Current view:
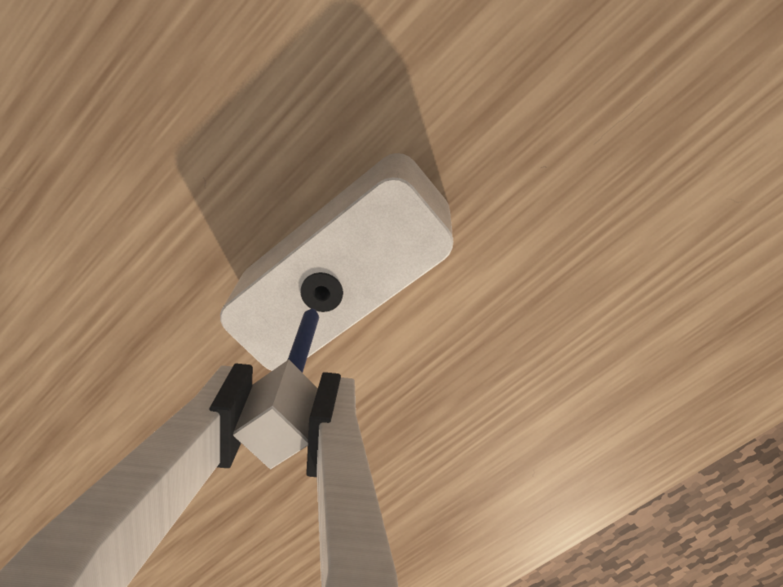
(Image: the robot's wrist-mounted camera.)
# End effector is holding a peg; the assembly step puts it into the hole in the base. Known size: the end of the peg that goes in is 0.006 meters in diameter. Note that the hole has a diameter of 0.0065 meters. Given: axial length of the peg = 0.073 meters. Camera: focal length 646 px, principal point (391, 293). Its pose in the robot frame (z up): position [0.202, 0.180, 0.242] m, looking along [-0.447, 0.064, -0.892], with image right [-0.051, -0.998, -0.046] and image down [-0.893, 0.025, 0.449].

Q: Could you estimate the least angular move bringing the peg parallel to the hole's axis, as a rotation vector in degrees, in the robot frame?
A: [0, 0, 0]
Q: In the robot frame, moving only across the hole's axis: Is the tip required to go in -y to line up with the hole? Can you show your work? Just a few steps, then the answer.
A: Move right ≈ 1.1 mm, along [-0.37, -0.93, 0.00]
Move away from the camera ≈ 5.6 mm, along [-0.93, 0.37, 0.00]
y: 1.1 × -0.93 + 5.6 × 0.37 = 1.0 mm
Answer: No
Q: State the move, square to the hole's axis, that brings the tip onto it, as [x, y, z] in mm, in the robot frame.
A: [-5.6, 1.1, 0.0]
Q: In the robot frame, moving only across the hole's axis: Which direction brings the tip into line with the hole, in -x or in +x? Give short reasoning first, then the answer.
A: Move right ≈ 1.1 mm, along [-0.37, -0.93, 0.00]
Move away from the camera ≈ 5.6 mm, along [-0.93, 0.37, 0.00]
x: 1.1 × -0.37 + 5.6 × -0.93 = -5.6 mm
Answer: -x
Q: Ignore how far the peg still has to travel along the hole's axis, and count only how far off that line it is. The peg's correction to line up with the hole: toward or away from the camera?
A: Away
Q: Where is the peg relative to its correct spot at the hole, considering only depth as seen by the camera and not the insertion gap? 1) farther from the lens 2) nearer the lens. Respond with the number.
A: 2
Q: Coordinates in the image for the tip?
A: (312, 312)
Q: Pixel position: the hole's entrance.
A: (321, 293)
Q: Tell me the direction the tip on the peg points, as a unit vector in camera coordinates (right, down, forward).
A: [0.05, -0.45, 0.89]
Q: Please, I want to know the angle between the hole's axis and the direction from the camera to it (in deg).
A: 28
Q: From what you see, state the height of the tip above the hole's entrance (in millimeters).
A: 26.9
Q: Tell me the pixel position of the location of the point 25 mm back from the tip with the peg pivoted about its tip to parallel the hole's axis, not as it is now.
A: (301, 347)
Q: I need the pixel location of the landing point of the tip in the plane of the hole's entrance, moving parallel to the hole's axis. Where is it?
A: (322, 281)
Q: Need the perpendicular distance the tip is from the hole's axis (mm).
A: 5.7
